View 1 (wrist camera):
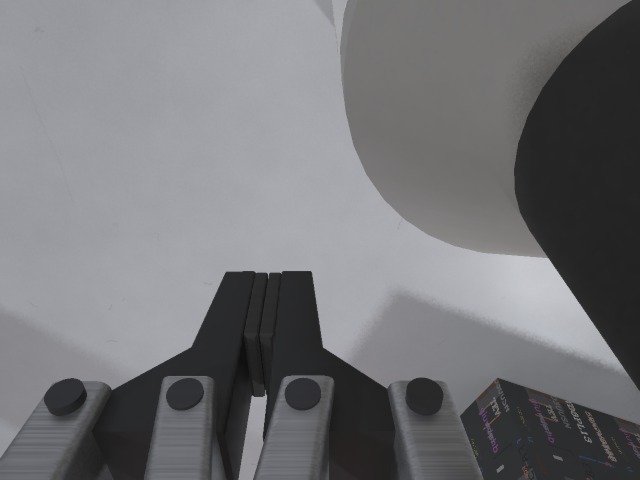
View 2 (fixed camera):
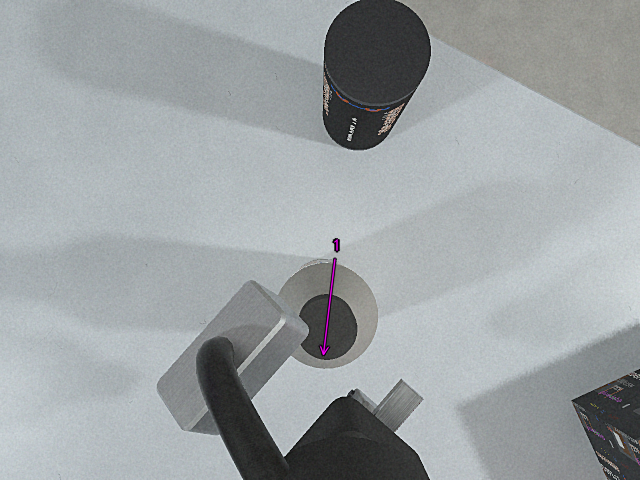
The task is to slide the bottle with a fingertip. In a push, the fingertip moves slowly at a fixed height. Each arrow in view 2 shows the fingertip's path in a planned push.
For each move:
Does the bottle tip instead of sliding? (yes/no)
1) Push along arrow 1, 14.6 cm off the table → yes
